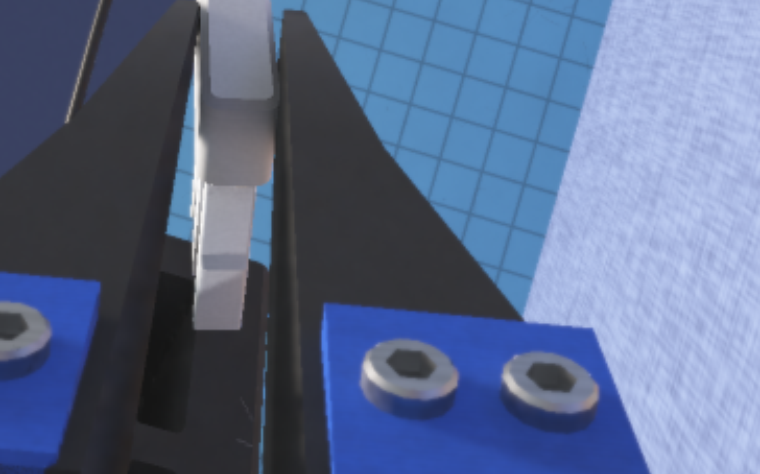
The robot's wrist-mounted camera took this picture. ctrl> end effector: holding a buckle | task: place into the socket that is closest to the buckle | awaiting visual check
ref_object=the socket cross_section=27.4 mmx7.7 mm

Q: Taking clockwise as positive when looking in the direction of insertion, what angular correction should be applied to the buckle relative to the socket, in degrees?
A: 5.8°

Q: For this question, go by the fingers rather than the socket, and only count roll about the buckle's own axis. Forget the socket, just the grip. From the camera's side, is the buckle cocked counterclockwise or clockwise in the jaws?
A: counterclockwise

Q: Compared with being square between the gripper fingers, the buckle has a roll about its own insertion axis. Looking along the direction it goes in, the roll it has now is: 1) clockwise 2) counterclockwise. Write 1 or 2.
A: 2

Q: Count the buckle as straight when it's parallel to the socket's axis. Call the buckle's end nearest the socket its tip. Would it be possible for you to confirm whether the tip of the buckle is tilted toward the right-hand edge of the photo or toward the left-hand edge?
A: It is tilted toward the right-hand edge.

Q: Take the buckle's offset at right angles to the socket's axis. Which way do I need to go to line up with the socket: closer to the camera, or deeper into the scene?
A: Closer to the camera.
